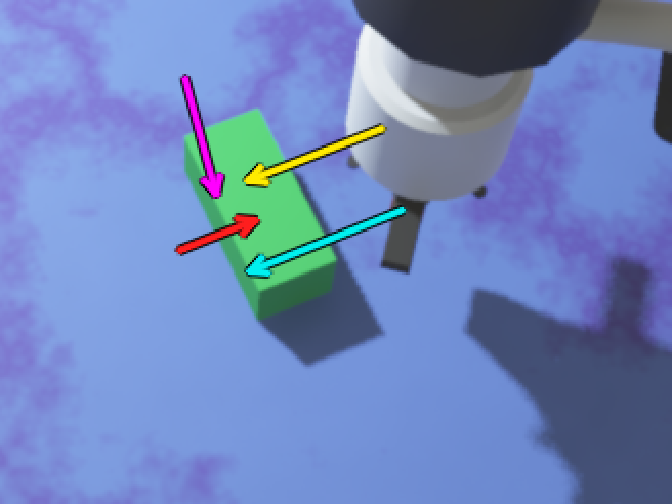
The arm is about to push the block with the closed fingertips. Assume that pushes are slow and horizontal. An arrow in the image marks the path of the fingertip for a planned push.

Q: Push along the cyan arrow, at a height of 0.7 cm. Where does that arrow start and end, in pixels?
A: From (402, 210) to (249, 271)

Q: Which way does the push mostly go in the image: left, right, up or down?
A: left

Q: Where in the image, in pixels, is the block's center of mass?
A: (257, 214)

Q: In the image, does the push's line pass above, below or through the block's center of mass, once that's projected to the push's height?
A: Below it

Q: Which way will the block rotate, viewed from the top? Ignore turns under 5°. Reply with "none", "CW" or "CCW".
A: CW
